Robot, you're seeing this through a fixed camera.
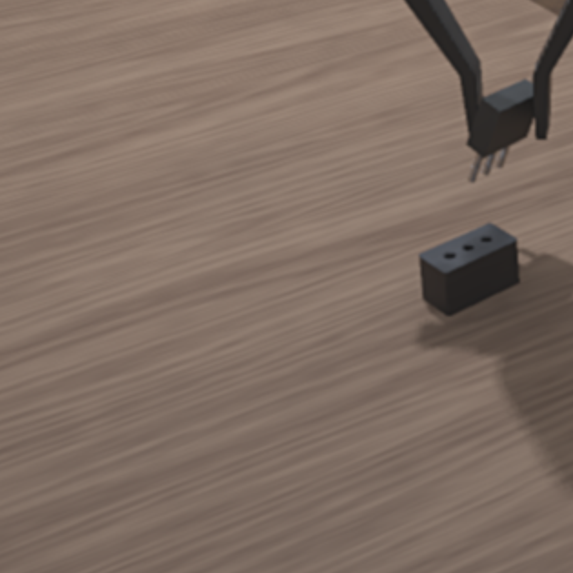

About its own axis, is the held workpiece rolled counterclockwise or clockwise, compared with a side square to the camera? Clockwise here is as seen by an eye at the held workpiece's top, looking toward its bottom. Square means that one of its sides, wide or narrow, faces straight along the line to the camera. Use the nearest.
clockwise
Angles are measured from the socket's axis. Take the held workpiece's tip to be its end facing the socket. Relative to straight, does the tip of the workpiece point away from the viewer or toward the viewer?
away
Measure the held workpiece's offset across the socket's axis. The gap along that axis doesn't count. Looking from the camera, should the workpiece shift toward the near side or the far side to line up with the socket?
Near side
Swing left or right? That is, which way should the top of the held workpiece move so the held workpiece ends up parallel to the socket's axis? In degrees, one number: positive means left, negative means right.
18.8
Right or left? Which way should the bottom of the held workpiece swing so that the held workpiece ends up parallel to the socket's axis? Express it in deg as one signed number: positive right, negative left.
18.8
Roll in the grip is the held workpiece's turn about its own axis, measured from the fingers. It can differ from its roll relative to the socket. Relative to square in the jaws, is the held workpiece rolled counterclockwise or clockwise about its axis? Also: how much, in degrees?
clockwise, 33.3°
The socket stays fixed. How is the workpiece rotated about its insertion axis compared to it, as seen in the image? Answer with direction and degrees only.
counterclockwise 12.0 degrees
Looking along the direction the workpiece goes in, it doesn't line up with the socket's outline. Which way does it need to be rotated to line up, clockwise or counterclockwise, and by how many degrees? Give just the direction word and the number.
clockwise 12.0
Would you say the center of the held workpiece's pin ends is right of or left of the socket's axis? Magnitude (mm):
right, 8.0 mm
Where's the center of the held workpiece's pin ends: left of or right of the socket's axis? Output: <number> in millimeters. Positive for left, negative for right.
-8.0
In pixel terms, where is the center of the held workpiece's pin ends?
(485, 172)
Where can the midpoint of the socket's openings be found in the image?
(468, 246)
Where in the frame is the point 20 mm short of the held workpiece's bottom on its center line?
(500, 130)
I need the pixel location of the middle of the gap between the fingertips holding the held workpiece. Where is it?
(509, 131)
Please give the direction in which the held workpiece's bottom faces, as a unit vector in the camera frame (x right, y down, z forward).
[-0.26, 0.83, 0.49]
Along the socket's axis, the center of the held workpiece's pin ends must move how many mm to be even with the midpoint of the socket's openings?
11.9 mm
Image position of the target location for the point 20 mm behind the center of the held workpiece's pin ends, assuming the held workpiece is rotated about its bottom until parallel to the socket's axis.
(482, 123)
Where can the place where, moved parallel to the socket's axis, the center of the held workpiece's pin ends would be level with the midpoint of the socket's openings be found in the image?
(487, 201)
